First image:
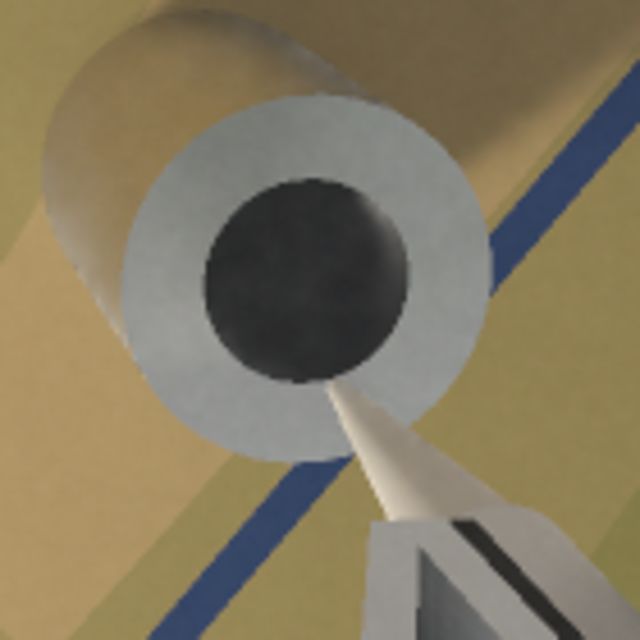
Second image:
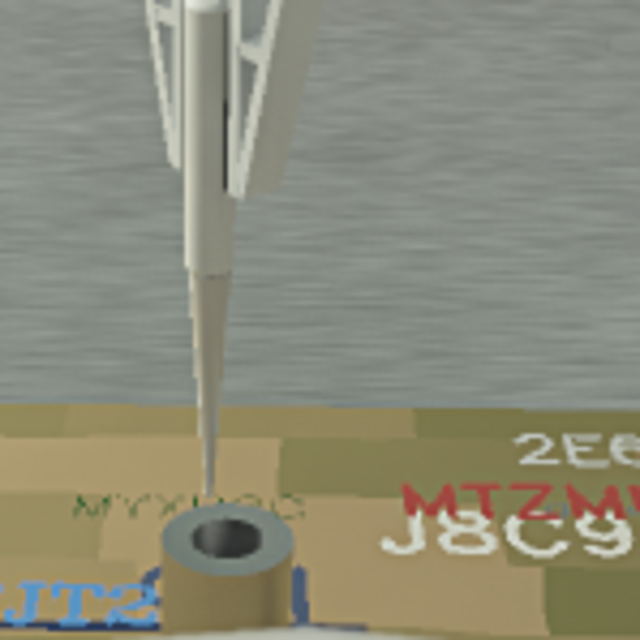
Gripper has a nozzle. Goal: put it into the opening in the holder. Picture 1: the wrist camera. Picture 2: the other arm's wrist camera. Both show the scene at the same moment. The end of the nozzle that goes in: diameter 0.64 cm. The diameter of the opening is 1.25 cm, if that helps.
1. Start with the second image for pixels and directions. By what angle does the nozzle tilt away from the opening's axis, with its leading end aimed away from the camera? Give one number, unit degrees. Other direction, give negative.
-1
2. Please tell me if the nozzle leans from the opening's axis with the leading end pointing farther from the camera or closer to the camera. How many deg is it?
1 deg closer
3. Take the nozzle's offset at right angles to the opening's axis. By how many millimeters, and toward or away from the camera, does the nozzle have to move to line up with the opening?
3 mm away from the camera.
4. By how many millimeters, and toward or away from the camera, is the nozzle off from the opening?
3 mm toward the camera.
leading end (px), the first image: (338, 389)
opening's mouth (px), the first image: (306, 282)
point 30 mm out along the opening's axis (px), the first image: (415, 395)
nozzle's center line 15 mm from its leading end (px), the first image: (389, 451)
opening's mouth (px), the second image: (227, 538)
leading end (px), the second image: (209, 495)
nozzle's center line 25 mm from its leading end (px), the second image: (209, 357)
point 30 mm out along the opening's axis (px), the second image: (230, 379)
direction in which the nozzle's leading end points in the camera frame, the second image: [0.00, 0.77, 0.64]
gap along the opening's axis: 10 mm
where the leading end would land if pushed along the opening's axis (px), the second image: (208, 547)
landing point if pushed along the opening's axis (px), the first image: (305, 351)
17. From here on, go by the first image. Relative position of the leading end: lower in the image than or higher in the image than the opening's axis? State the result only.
lower
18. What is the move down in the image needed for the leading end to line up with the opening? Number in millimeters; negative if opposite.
-4
